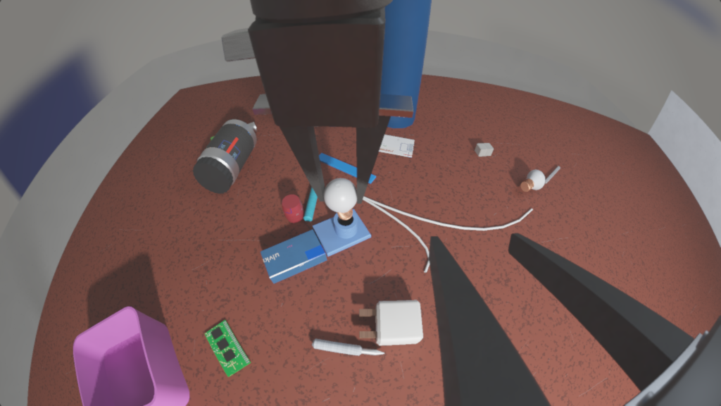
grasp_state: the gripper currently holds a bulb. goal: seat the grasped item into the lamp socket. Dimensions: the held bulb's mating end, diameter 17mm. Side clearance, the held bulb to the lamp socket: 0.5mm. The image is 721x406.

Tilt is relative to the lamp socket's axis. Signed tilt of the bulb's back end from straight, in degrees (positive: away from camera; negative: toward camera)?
-9°
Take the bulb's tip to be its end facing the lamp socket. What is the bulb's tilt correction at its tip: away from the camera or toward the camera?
The tip needs 9° toward the camera.
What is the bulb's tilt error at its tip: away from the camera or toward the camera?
The tip is off by 9° away from the camera.
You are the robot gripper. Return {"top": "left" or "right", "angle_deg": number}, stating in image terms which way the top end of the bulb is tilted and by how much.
{"top": "left", "angle_deg": 6}
